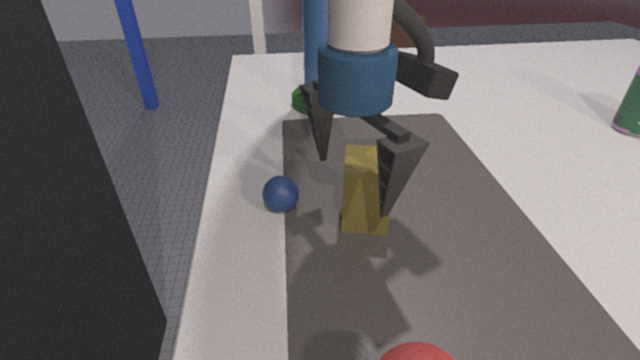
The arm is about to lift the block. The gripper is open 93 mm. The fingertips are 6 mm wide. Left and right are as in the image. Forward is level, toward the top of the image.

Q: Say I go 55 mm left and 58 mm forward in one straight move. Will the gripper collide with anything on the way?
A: Yes.
